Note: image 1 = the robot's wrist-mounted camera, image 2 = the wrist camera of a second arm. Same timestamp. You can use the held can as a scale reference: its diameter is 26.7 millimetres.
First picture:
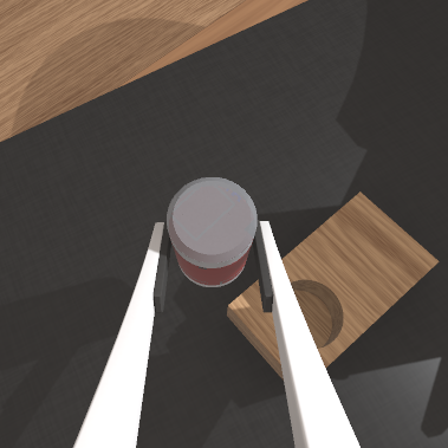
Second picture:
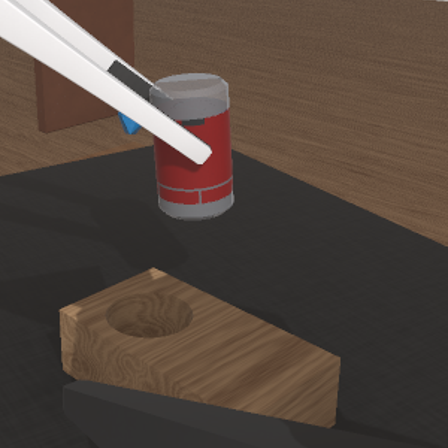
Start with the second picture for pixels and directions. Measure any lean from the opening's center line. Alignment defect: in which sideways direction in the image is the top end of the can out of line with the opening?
Left

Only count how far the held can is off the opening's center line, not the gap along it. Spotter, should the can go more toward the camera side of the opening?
Yes

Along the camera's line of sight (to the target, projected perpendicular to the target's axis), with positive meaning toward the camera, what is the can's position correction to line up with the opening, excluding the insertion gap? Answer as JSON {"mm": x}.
{"mm": 40}
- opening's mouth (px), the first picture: (307, 313)
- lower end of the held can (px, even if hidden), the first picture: (211, 254)
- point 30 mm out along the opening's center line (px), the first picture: (324, 297)
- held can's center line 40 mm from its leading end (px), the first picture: (211, 223)
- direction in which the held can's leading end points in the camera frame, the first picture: [0.08, 0.30, 0.95]
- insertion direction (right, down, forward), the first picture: [0.08, 0.37, 0.93]
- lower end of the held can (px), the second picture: (196, 207)
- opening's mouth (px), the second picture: (149, 314)
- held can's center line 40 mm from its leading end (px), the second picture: (189, 99)
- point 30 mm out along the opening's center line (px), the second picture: (148, 229)
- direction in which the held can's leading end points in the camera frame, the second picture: [0.09, 0.93, 0.36]
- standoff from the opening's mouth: 20 mm
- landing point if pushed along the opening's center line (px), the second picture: (195, 258)
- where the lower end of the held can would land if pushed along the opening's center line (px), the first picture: (211, 268)
